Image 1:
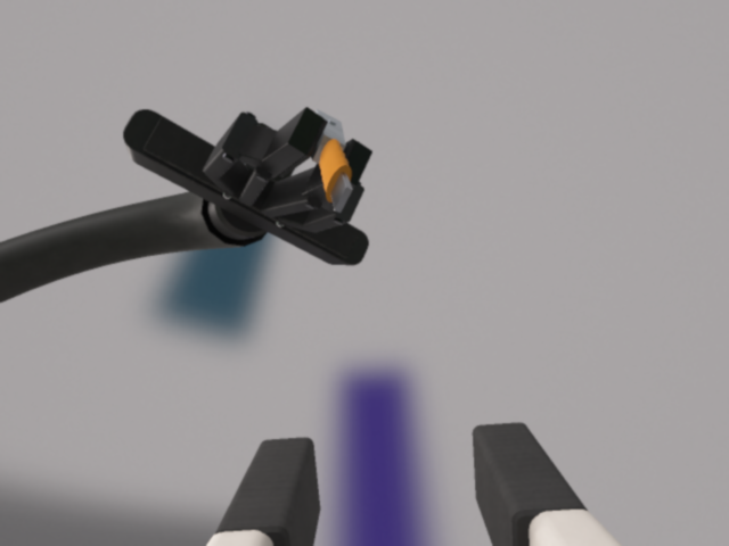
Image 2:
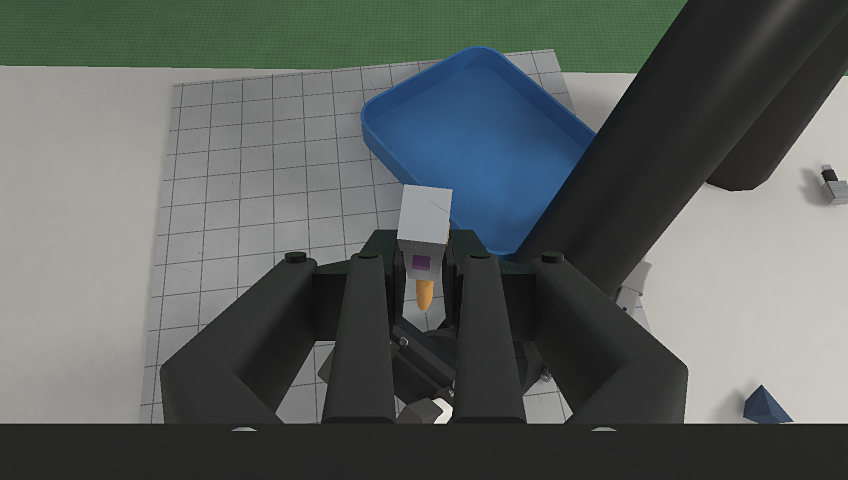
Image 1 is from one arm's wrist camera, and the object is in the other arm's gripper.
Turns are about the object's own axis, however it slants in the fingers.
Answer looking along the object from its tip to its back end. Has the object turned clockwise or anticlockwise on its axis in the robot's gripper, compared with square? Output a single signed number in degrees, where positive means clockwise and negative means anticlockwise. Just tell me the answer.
-6.6

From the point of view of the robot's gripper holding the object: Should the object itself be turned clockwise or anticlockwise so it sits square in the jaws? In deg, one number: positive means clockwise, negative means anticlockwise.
-6.6

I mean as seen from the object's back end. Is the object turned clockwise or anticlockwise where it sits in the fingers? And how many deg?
Clockwise, 6.6°

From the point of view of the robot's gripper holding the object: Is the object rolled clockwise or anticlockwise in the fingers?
Clockwise
